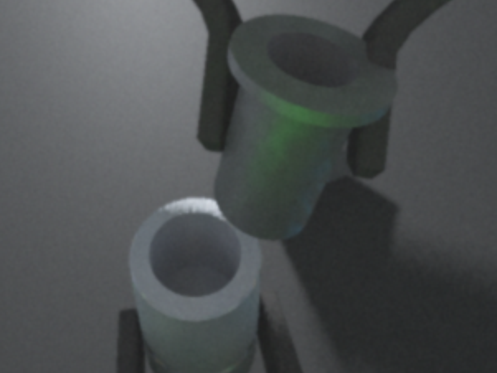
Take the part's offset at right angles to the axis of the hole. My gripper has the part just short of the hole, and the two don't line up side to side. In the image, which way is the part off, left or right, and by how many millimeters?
Right, 12 mm
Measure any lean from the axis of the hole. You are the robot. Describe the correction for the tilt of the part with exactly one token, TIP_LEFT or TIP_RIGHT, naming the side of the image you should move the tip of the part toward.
TIP_RIGHT
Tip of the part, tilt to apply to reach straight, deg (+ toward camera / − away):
2°
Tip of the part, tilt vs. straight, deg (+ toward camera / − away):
-2°
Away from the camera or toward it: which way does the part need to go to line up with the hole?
toward
